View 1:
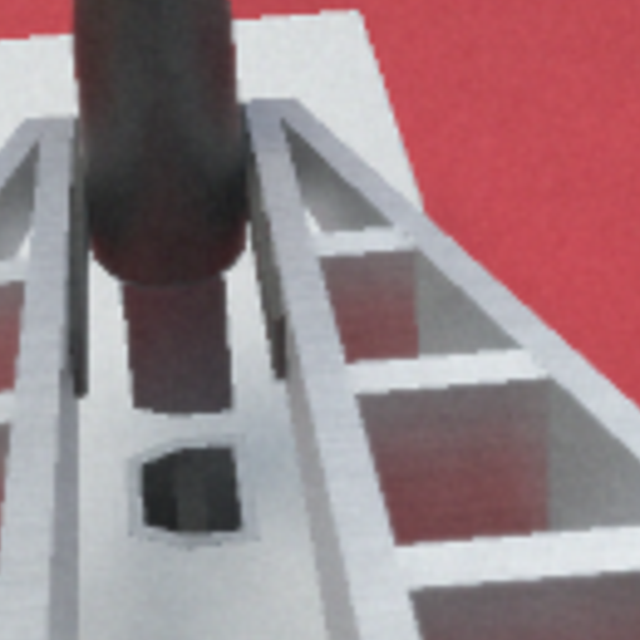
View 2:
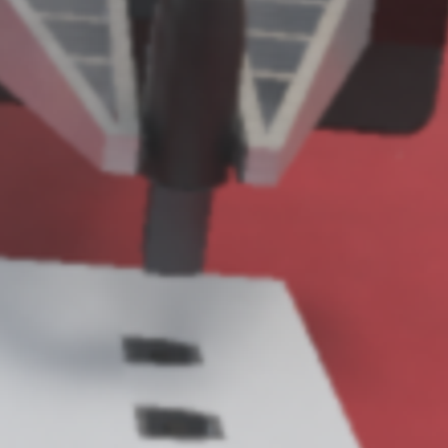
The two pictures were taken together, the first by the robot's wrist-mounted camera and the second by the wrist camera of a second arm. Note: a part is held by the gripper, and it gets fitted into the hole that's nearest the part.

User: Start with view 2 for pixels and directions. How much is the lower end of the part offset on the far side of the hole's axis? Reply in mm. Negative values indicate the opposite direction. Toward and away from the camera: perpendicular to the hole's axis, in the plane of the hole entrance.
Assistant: 0.1
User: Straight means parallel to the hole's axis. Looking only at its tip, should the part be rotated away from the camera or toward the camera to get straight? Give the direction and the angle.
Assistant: Toward the camera, 7.4°
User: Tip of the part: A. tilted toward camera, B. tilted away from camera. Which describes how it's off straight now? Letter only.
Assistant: B
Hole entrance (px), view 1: x=189, y=490
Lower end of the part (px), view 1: x=181, y=382
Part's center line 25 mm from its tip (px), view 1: x=156, y=79
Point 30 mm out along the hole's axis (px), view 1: x=165, y=179
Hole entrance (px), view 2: x=162, y=352
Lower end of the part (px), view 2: x=171, y=264
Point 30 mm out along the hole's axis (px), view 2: x=187, y=115
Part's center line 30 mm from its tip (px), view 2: x=199, y=30
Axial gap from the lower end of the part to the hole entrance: 11.3 mm
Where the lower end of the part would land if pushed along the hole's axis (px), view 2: x=162, y=352
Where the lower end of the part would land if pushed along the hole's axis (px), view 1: x=189, y=491
